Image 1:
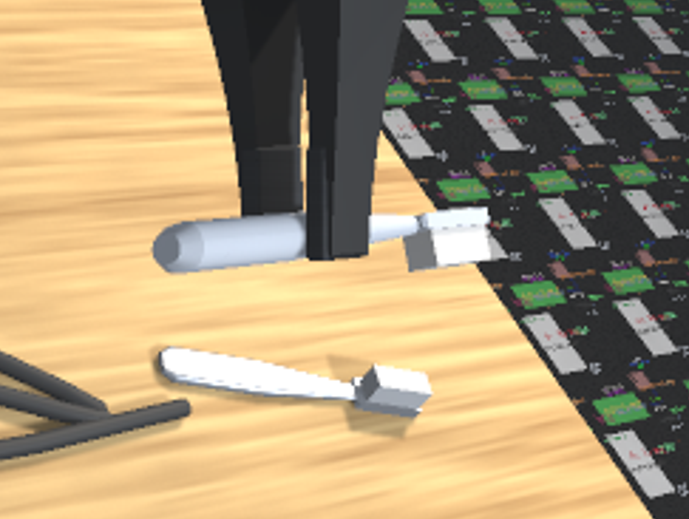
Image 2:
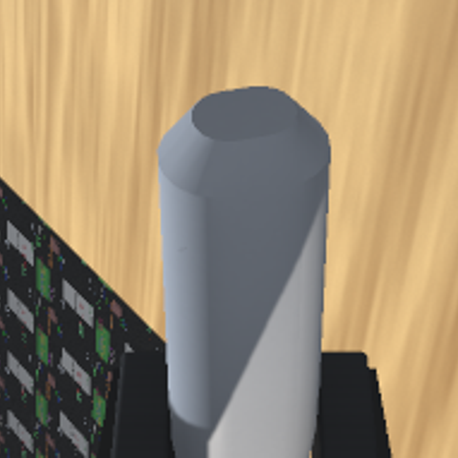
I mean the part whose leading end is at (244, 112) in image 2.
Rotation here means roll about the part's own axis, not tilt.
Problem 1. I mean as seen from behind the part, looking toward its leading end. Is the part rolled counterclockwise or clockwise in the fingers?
Clockwise

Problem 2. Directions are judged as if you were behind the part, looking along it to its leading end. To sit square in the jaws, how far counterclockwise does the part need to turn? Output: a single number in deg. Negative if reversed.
14
